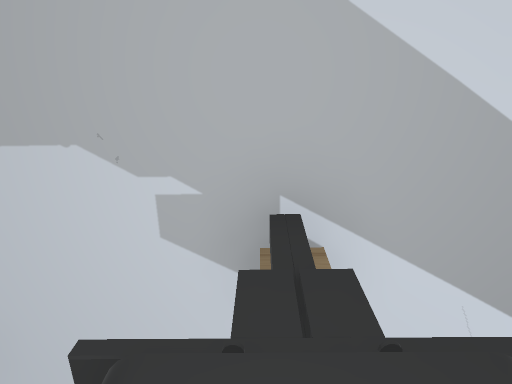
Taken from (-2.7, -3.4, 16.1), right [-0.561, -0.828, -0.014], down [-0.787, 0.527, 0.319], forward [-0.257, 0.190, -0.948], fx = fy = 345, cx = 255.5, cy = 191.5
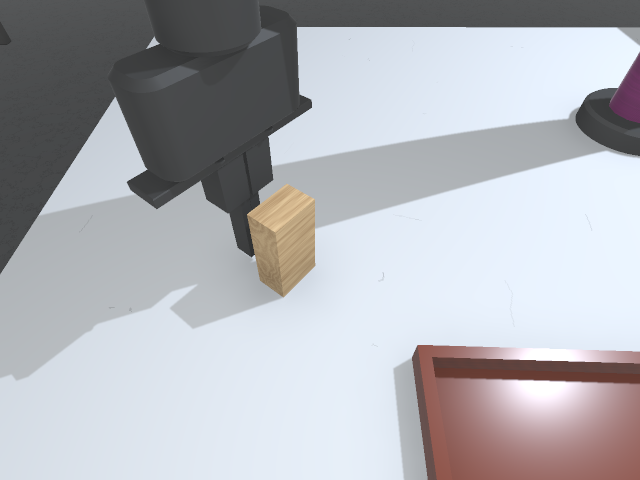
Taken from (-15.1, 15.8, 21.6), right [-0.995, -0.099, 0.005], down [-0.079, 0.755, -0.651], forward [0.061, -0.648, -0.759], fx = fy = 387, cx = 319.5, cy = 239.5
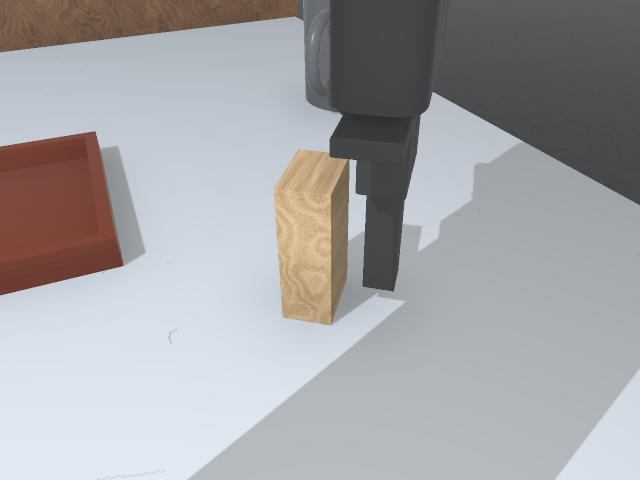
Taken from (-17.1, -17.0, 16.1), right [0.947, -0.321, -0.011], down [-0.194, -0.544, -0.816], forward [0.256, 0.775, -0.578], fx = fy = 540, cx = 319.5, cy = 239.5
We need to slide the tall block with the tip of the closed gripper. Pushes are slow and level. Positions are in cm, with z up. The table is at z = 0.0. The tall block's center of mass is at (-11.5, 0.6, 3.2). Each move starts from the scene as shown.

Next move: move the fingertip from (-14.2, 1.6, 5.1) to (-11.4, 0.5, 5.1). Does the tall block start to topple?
Yes

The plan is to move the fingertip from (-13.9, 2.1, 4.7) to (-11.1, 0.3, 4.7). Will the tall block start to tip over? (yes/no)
yes
